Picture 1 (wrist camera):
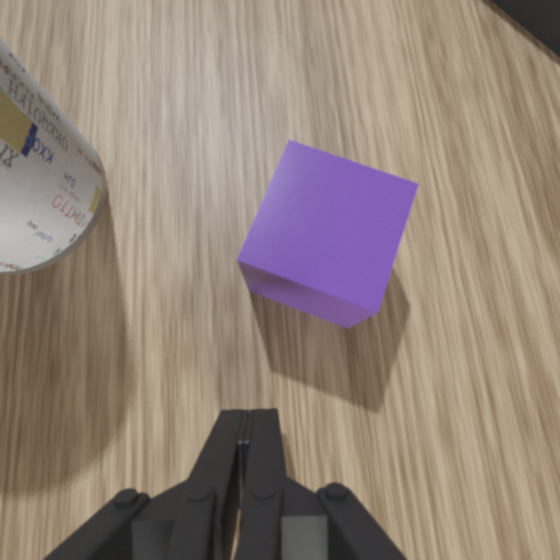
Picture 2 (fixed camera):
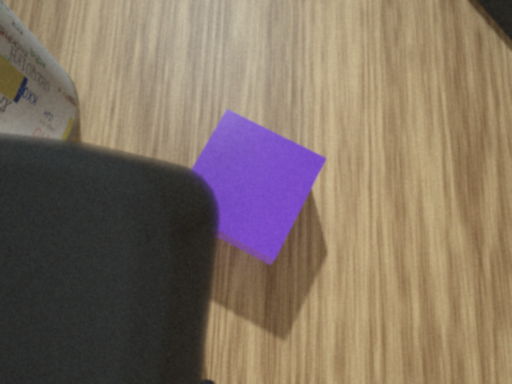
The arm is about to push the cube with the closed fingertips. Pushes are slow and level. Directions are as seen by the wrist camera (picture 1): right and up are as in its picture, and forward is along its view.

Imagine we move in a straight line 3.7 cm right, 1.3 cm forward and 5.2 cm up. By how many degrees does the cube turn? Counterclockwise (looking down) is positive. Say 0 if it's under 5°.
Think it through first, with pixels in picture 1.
The push goes from (249, 437) to (347, 287).
In picture 1, it goes mostly up.
The center of mass is at (321, 244). Projected to the push's height, it's at (318, 253).
The push's line passes right of the center of mass.
Pushing up, right of the center of mass, turns it counterclockwise.
Answer: 31
